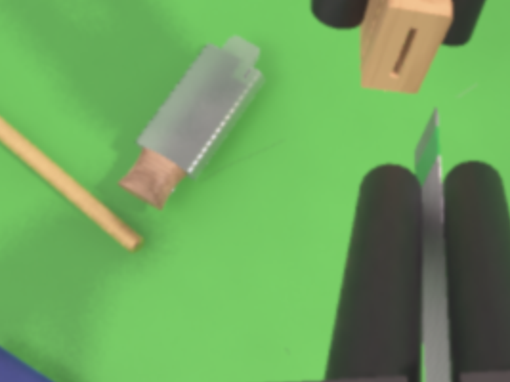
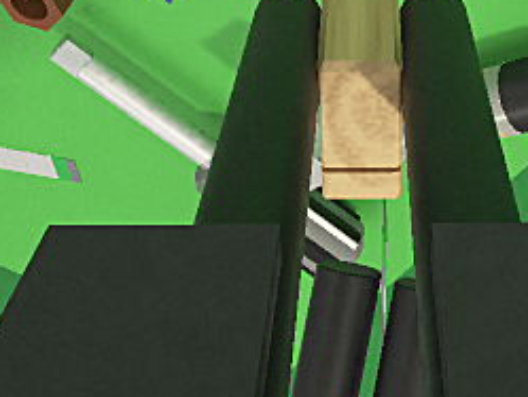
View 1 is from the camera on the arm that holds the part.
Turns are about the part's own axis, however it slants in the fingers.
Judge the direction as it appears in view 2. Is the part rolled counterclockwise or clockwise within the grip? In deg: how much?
counterclockwise, 18 degrees
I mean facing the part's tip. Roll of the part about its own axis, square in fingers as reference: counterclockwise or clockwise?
counterclockwise
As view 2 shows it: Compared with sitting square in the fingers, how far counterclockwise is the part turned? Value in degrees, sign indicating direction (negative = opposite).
18
